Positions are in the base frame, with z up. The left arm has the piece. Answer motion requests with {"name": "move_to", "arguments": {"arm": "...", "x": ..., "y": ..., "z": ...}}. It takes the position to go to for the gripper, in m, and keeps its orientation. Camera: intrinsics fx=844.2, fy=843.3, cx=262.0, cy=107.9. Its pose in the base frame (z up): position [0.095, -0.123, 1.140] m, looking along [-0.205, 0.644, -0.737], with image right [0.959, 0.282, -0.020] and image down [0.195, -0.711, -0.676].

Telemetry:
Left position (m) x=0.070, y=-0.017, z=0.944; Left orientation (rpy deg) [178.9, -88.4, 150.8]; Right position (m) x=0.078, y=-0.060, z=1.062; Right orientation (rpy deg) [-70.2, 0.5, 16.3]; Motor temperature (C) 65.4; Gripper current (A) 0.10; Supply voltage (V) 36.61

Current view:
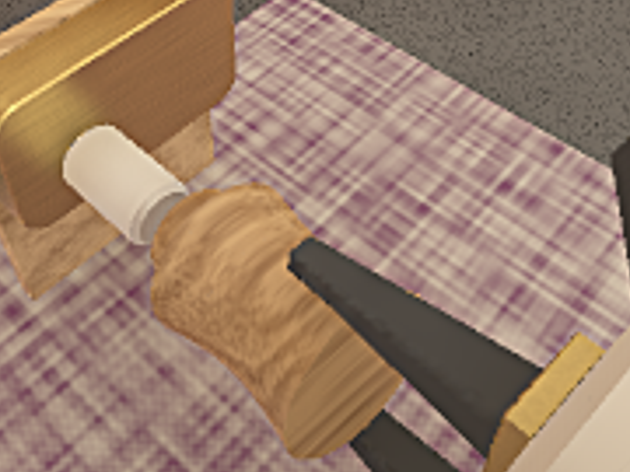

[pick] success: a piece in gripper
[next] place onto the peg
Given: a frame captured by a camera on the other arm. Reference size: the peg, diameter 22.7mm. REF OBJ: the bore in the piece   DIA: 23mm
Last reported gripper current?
0.10 A
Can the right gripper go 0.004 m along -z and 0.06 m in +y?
{"name": "move_to", "arguments": {"arm": "right", "x": 0.078, "y": 0.000, "z": 1.058}}
